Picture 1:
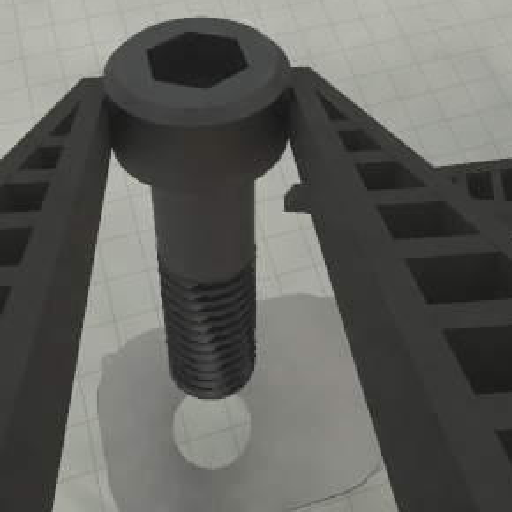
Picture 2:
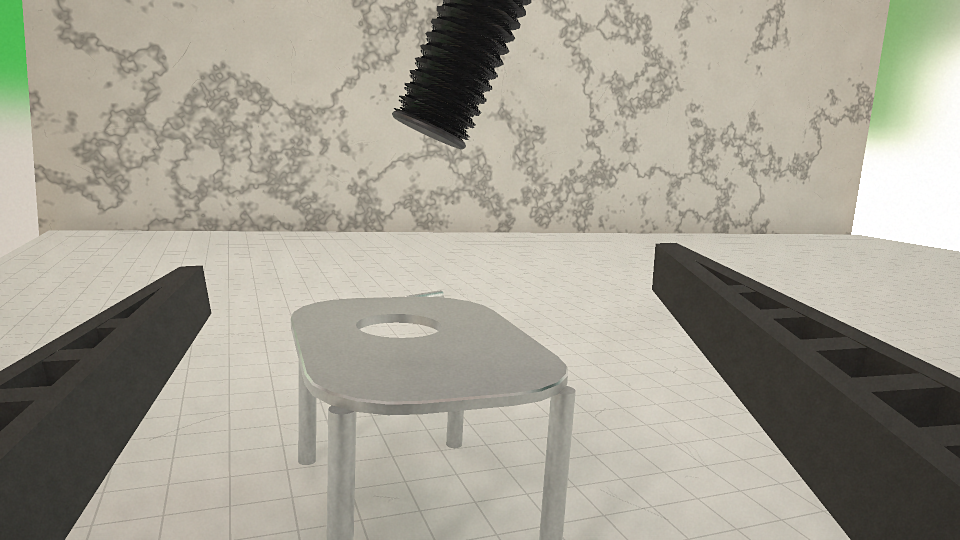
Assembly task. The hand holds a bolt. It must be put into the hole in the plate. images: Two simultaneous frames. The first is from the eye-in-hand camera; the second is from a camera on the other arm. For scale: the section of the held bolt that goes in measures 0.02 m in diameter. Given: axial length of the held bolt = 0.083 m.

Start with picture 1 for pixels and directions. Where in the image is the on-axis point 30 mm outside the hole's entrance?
[214, 403]
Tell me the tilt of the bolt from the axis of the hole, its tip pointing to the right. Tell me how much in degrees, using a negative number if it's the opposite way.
4
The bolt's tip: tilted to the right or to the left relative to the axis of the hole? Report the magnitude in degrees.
4° right
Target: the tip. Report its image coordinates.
[212, 363]
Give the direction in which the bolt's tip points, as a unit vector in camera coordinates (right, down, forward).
[0.00, 0.81, 0.58]
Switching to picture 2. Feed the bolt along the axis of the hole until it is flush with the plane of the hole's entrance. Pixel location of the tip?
[420, 324]
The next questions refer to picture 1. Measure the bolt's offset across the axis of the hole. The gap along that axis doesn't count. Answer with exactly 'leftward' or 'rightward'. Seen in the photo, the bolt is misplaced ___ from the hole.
leftward
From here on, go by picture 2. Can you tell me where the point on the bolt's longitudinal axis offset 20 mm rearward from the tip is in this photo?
[462, 55]
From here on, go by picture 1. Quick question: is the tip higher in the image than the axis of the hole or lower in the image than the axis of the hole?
higher
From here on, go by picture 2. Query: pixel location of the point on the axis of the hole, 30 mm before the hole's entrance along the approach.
[403, 206]
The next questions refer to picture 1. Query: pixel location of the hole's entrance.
[212, 425]
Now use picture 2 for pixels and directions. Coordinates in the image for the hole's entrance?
[399, 325]
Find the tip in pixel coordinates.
[428, 133]
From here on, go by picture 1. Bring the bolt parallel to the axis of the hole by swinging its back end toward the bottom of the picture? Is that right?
yes
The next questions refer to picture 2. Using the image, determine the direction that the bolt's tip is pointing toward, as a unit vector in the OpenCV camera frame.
[-0.41, 0.91, 0.08]
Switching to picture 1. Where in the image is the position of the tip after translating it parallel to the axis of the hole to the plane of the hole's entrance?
[209, 405]
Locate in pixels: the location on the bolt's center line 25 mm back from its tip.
[208, 290]
